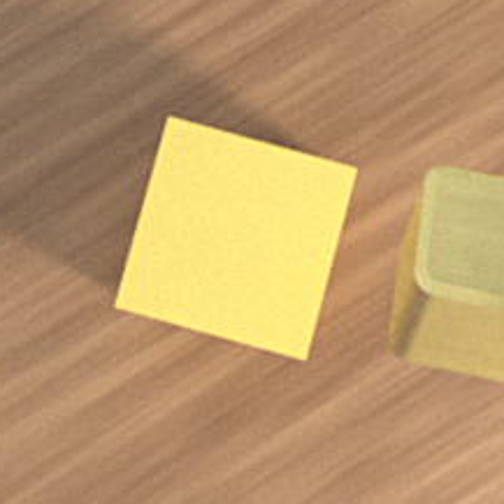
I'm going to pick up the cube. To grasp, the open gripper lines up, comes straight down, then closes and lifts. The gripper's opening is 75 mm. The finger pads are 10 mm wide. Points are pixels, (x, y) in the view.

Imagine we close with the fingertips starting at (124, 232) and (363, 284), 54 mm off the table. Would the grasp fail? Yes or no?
No
